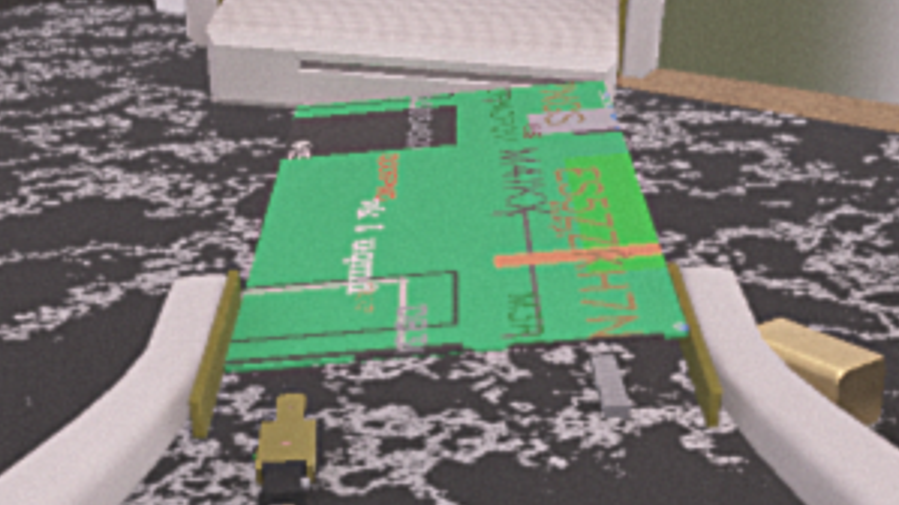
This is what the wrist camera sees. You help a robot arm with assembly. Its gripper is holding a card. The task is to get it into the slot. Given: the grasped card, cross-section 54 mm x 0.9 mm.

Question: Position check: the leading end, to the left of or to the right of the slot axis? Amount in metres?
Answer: right, 0.002 m
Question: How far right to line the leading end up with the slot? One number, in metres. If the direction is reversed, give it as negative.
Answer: -0.002
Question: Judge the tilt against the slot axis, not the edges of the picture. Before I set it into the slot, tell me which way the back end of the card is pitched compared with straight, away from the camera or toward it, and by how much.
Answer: Toward the camera by 8°
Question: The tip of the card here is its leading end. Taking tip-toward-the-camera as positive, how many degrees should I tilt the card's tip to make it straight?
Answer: 8 degrees
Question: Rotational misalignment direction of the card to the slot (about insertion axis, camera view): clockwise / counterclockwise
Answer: counterclockwise
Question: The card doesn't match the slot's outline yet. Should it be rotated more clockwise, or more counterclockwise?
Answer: It should be rotated more clockwise.
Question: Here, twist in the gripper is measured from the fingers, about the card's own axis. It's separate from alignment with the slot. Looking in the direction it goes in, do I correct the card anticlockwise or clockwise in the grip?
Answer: clockwise
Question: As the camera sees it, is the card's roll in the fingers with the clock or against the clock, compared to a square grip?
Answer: against the clock
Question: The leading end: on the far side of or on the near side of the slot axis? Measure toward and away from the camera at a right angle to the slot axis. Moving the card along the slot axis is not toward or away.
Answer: near side
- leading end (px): [450, 95]
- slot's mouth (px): [445, 75]
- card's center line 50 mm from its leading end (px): [452, 218]
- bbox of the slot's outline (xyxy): [302, 61, 590, 90]
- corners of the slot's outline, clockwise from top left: [302, 61], [590, 81], [590, 90], [302, 69]
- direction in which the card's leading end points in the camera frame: [-0.01, -0.48, 0.88]
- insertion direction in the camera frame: [0.09, -0.57, 0.81]
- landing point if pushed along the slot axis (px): [456, 66]
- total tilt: 9°
